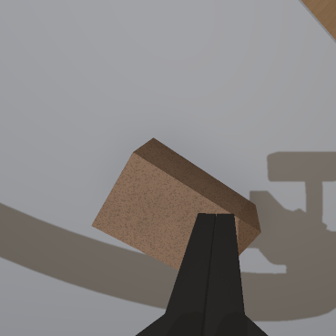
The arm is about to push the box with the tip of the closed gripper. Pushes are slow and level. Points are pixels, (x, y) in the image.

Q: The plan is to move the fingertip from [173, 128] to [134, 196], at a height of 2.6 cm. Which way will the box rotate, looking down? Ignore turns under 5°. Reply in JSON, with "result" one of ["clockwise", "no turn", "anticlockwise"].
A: {"result": "anticlockwise"}
